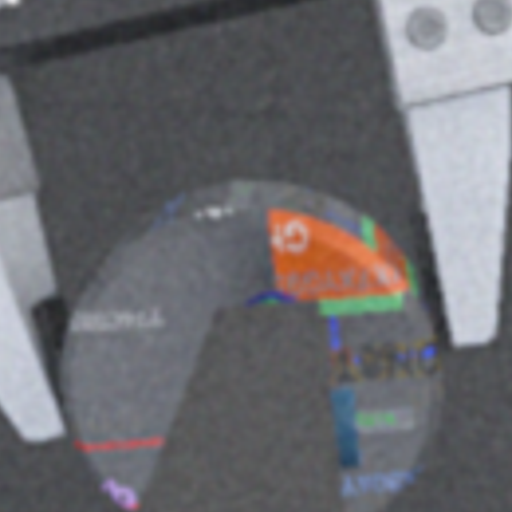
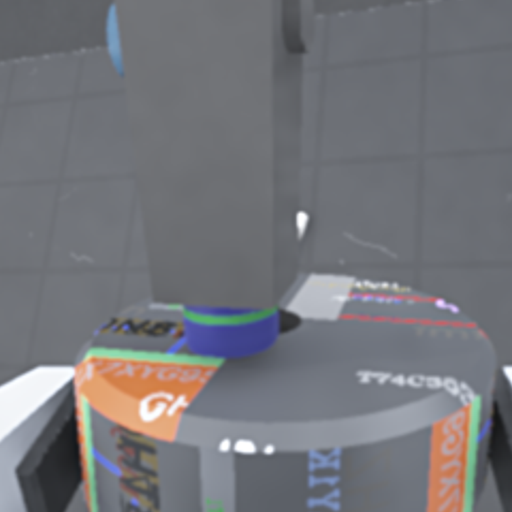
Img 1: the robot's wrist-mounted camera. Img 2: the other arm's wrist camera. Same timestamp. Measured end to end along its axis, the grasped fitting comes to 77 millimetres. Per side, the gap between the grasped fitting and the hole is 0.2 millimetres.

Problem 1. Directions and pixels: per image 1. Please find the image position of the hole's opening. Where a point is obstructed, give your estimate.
(287, 404)

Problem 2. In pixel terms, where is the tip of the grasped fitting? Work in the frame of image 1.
(275, 328)

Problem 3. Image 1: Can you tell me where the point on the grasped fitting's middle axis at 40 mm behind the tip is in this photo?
(260, 478)

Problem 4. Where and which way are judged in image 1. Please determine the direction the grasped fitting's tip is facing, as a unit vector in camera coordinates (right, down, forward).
[-0.06, -0.41, 0.91]

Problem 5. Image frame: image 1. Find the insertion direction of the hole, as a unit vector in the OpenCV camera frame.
[-0.04, -0.41, 0.91]

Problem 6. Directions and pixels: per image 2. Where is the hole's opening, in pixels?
(261, 321)

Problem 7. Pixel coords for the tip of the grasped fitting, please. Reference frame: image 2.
(232, 340)

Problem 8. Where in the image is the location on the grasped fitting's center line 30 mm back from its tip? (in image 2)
(219, 52)

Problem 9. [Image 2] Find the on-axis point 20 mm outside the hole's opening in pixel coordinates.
(259, 164)

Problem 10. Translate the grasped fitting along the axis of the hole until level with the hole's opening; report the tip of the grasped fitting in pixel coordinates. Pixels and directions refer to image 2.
(233, 357)

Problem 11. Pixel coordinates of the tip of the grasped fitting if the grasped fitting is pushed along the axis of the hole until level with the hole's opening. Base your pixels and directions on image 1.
(275, 322)

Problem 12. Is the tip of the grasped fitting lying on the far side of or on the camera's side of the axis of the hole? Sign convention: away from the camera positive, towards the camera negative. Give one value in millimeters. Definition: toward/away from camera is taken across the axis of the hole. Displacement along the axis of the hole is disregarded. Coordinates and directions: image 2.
-11.0

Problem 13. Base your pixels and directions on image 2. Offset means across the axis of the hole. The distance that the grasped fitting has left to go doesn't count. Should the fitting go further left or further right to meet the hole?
right

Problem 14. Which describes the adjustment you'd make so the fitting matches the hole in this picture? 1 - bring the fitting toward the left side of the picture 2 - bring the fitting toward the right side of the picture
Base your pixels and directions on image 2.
2

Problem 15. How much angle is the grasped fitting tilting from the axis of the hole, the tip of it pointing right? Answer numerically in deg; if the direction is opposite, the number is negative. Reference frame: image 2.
1

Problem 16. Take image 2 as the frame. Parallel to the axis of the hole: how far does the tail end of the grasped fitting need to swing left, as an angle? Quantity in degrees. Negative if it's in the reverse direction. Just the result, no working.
-1

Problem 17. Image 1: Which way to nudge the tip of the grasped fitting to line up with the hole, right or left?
Right

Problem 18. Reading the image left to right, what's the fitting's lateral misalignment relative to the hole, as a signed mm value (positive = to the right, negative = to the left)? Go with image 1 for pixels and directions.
-2.8 mm

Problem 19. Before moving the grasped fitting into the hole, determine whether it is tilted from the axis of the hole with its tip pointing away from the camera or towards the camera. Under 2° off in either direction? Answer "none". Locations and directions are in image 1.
none
